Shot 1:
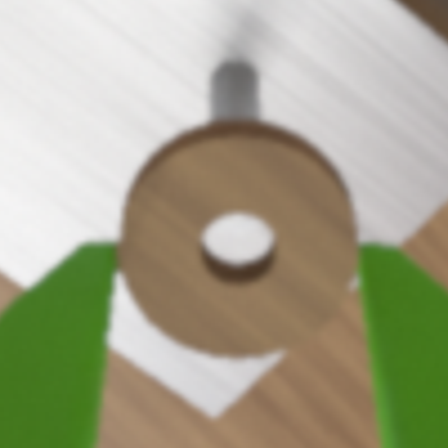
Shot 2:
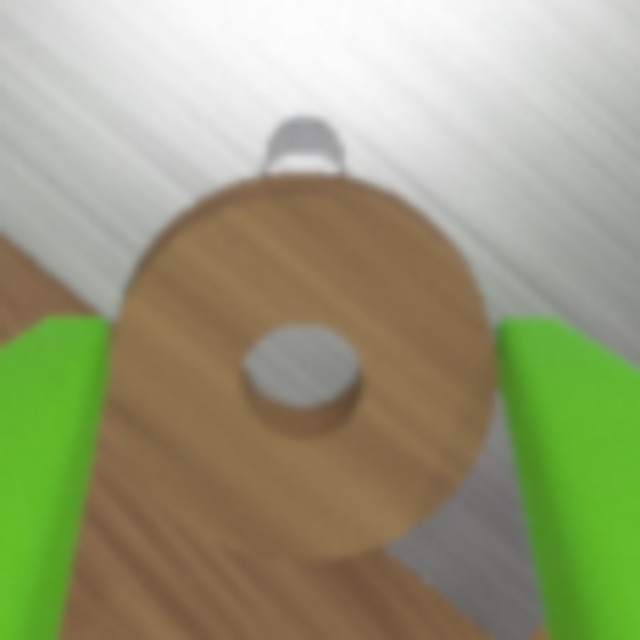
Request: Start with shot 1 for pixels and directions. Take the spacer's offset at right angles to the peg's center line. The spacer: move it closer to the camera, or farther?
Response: Farther

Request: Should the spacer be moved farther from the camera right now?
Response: Yes

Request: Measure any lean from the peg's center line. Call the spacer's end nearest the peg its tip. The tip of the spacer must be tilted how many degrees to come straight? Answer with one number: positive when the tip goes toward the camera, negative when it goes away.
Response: +8.6°
